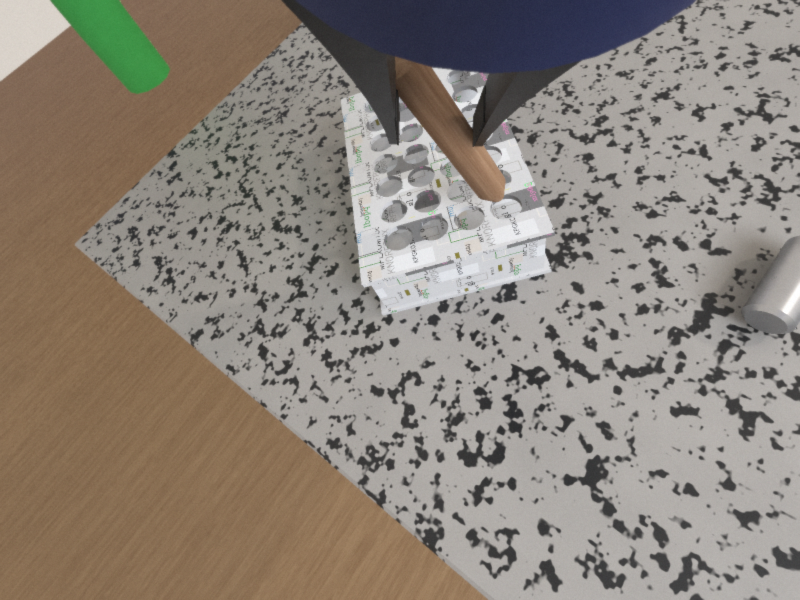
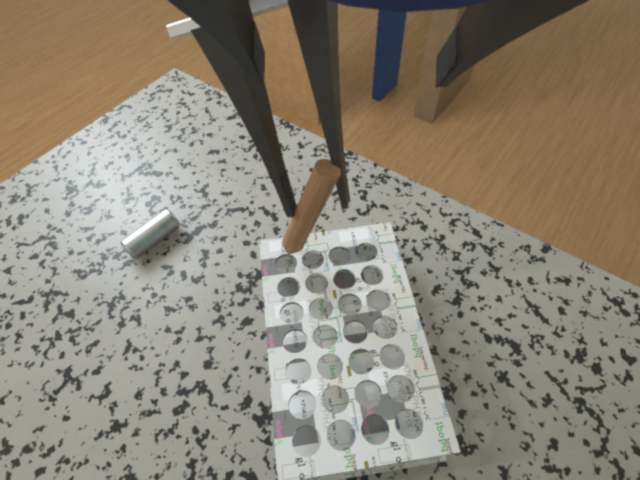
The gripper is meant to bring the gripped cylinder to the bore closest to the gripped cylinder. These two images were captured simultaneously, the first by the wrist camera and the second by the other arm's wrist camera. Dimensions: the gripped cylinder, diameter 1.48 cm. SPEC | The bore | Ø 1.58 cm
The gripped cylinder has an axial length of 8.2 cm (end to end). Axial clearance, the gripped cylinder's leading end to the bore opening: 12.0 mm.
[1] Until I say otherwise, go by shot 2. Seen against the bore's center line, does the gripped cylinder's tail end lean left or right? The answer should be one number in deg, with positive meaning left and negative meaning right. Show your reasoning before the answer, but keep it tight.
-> Tip at x=289, y=250
50 mm back along its center line: x=310, y=205
If it were straight, that would be at x=281, y=203
The difference has a component of 28.8 px right
At about 1.7 px/mm, that's 28.8 / 1.7 = 16.9 mm
Its tail end leans asin(16.9 / 50) = 20° that way, so its tip points left
Answer: -20
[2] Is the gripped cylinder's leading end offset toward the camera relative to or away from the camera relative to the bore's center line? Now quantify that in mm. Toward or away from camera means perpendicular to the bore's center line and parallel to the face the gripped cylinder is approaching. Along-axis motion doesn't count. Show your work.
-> Shot 2: tip at x=289, y=250, bore at x=285, y=263
Shot 1: tip at x=498, y=197, bore at x=506, y=207
Let g be the gap along the axis, d the offset away from shot 2's camera, and s the offset to the right in shot 2
s ≈ 4.1 mm
In shot 2 it looks 8.1 mm out along the axis: 0.53 g + 0.85 d - 0.01 s = 8.1
In shot 1 it looks 5.2 mm out along the axis: 0.64 g - 0.74 d - 0.21 s = 5.2
Solving: g = 11.9 mm, d = 2.1 mm
Answer: away, 2.1 mm
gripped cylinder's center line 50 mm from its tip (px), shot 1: x=447, y=126
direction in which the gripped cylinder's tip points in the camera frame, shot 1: [0.57, 0.38, 0.73]
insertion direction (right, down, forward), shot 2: [0.04, 0.57, 0.82]
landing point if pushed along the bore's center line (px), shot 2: x=291, y=259
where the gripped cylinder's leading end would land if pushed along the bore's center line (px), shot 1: x=499, y=212
